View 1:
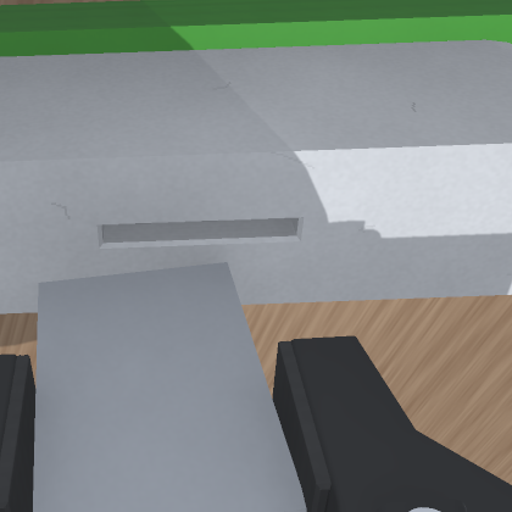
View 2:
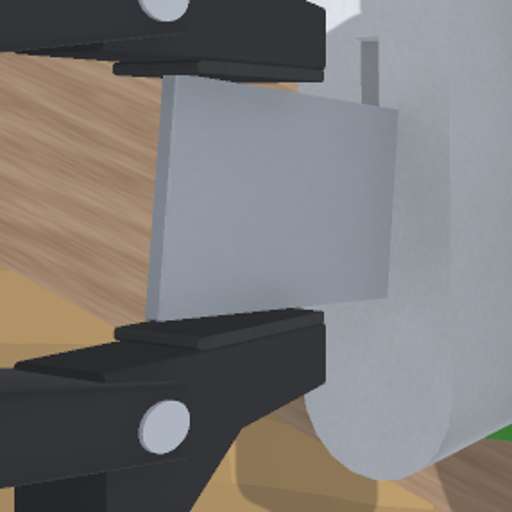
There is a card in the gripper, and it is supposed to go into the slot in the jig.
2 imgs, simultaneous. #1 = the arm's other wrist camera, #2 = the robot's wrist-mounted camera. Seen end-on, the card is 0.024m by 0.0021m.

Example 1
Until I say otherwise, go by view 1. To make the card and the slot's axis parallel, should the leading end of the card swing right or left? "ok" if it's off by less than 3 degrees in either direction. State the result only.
Right

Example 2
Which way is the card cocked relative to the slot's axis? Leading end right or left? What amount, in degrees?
Left, 6 degrees

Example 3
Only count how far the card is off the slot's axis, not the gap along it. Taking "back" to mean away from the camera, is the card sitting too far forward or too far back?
too far back

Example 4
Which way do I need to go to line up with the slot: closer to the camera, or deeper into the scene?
Closer to the camera.

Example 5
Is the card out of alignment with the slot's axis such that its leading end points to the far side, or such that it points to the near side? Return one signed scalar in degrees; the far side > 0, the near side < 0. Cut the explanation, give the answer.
0

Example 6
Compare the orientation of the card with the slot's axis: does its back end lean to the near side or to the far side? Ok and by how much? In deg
0 degrees
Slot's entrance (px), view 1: (200, 233)
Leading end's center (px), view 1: (134, 277)
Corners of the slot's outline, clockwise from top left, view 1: (101, 227), (299, 220), (297, 238), (102, 245)
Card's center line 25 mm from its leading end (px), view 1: (161, 460)
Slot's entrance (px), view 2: (367, 135)
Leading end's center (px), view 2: (387, 202)
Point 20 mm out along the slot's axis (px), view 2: (240, 138)
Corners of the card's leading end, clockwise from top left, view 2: (386, 109), (399, 109), (388, 297), (375, 296)
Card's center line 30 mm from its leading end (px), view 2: (178, 196)
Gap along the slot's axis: 2.2 mm
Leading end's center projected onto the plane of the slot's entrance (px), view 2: (399, 201)
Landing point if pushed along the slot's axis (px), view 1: (134, 265)

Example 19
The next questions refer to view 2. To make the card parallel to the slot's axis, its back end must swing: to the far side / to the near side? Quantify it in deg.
Far side, 1 degree

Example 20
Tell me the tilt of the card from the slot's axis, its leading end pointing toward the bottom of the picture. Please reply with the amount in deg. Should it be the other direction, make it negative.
+6
